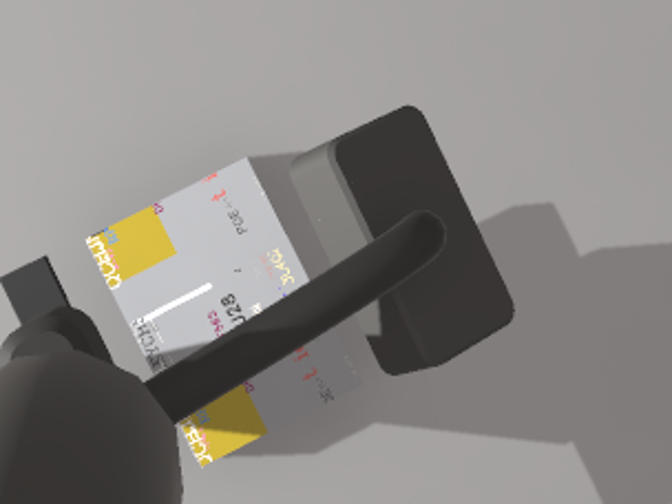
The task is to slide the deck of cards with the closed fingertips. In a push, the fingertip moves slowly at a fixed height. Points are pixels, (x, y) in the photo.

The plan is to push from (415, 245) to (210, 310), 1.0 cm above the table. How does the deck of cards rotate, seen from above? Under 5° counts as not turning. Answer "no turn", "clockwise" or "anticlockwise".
no turn
